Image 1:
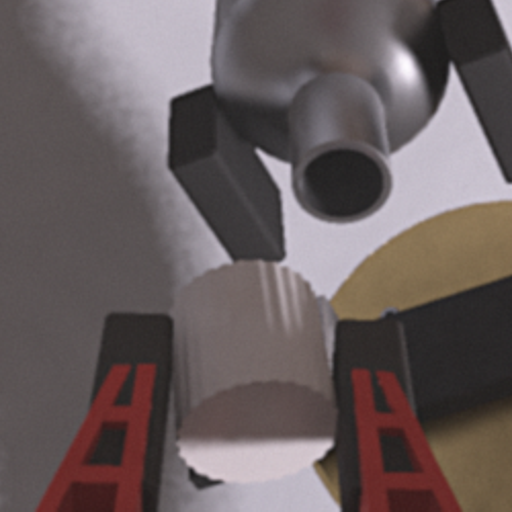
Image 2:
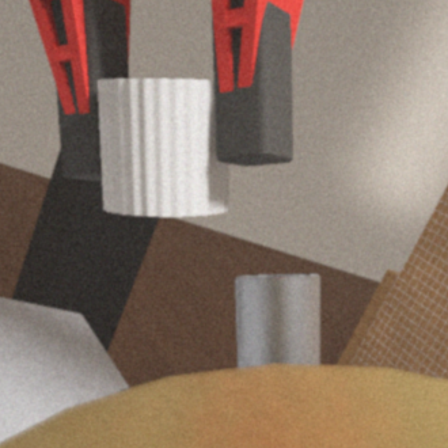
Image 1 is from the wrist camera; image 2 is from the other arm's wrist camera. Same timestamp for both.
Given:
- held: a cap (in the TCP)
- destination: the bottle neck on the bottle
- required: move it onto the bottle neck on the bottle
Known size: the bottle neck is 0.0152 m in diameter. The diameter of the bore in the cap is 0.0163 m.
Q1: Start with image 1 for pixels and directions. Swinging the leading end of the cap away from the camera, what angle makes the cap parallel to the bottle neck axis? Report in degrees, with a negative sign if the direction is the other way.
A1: 7.9

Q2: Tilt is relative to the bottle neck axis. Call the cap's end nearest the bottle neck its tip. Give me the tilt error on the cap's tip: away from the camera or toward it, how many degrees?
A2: Toward the camera, 7.9°

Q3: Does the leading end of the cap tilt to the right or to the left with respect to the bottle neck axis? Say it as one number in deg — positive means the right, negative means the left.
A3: -6.3

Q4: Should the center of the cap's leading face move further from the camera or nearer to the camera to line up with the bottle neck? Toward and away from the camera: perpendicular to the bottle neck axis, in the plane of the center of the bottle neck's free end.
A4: Nearer
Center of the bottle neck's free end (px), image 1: (342, 183)
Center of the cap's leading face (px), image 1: (244, 312)
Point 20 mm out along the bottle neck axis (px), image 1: (350, 274)
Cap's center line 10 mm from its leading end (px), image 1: (251, 370)
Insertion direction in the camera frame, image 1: [-0.02, -0.43, 0.90]
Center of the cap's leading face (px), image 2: (166, 208)
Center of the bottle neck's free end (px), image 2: (277, 275)
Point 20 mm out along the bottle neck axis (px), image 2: (275, 160)
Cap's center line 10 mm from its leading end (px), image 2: (165, 146)
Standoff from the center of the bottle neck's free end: 12.0 mm
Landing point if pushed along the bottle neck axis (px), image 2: (170, 279)
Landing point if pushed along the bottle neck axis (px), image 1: (245, 257)
